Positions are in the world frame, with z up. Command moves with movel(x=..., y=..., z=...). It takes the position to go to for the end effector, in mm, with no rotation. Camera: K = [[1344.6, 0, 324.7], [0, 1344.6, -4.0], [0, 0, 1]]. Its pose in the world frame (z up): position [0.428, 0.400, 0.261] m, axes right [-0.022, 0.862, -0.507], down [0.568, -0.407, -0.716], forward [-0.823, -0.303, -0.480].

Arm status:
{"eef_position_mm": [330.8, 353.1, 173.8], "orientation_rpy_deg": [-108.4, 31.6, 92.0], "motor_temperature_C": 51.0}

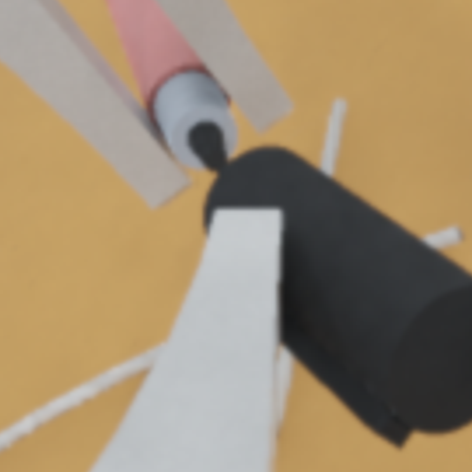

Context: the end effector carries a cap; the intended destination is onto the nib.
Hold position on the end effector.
movel(x=330.8, y=353.1, z=173.8)
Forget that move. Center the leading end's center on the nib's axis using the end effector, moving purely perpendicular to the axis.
movel(x=332.0, y=350.7, z=172.8)
